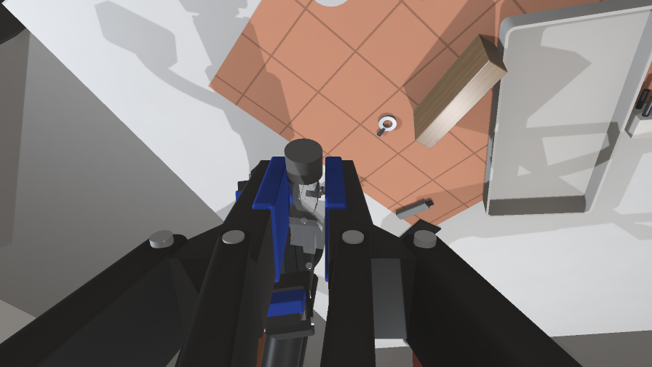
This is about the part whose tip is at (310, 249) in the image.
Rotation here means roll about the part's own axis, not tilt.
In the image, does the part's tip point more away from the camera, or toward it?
Away
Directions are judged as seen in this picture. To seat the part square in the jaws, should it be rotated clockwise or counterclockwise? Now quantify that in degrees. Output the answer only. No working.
Counterclockwise, 9°
